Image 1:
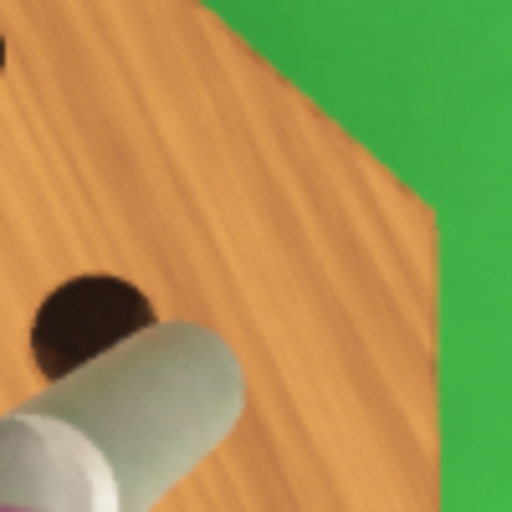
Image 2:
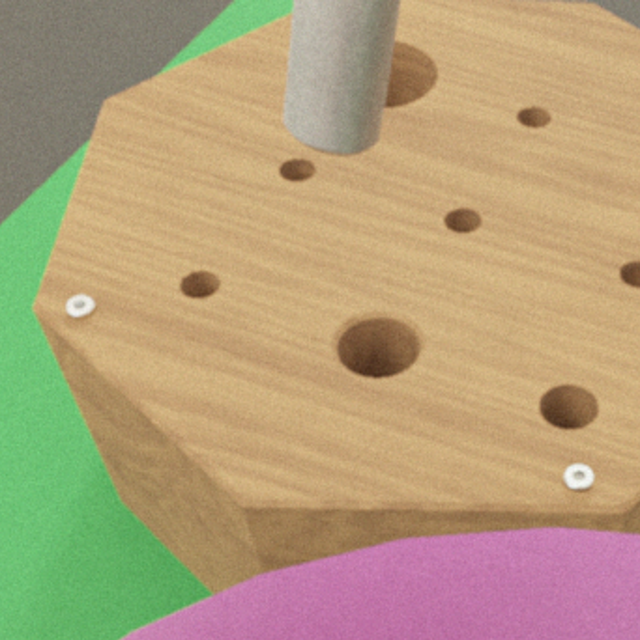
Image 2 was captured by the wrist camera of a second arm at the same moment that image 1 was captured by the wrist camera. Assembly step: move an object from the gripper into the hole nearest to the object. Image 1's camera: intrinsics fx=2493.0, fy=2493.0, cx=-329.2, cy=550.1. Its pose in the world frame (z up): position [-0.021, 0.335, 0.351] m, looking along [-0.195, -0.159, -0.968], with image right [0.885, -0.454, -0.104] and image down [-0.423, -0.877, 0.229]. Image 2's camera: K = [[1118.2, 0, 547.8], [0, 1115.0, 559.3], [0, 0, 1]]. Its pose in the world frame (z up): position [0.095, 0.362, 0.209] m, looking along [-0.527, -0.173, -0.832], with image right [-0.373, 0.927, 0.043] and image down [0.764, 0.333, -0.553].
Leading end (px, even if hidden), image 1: [177, 386]
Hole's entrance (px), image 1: [96, 338]
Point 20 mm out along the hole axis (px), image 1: [107, 366]
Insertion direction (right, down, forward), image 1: [0.10, -0.23, 0.97]
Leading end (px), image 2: [330, 136]
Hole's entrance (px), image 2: [378, 343]
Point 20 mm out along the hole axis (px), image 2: [368, 253]
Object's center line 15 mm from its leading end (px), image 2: [344, 27]
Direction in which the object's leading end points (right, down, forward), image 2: [-0.25, 0.66, 0.71]
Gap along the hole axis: 44.7 mm
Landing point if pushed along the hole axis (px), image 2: [362, 363]
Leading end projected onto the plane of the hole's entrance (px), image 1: [141, 321]
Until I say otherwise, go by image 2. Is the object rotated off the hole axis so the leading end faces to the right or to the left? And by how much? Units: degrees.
Left, 14°
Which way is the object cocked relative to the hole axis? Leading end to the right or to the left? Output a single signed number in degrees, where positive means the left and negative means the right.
14
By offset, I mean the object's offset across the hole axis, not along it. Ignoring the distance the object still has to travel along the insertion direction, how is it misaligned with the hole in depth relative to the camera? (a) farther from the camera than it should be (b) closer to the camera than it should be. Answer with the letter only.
b
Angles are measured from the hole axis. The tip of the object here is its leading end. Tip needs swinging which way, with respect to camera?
Away from the camera.
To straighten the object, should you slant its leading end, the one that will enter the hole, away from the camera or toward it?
away
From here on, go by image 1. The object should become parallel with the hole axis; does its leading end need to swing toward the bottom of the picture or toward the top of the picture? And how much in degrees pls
Up, 1°
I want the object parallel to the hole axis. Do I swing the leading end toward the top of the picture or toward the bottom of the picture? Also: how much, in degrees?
Up, 1°
